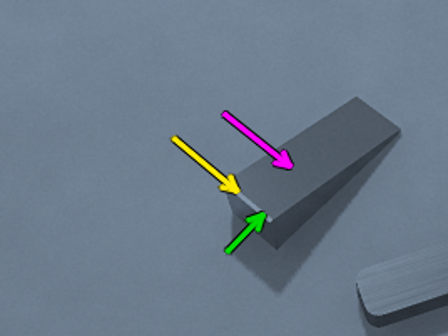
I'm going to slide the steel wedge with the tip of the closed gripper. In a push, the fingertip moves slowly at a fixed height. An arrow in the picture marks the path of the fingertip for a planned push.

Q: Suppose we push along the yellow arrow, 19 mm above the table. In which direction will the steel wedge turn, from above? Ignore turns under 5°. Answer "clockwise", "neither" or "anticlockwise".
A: anticlockwise
